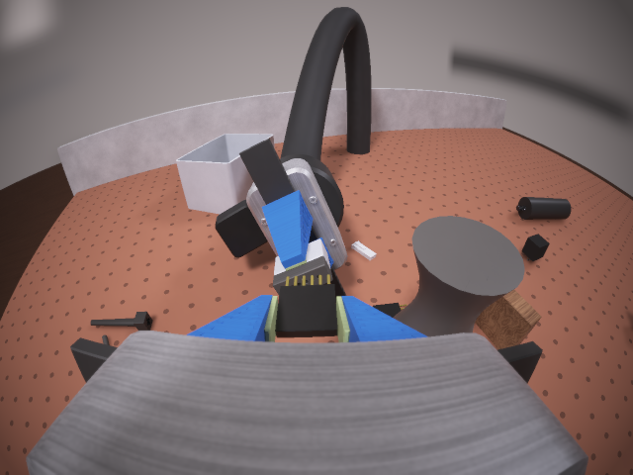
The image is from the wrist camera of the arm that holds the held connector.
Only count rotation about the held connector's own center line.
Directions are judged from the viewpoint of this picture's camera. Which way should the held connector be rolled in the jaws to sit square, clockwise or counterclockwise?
clockwise
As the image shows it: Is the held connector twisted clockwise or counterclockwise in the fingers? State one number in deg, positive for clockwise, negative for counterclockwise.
-5
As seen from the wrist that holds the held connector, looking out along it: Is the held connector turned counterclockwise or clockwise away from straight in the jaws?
counterclockwise
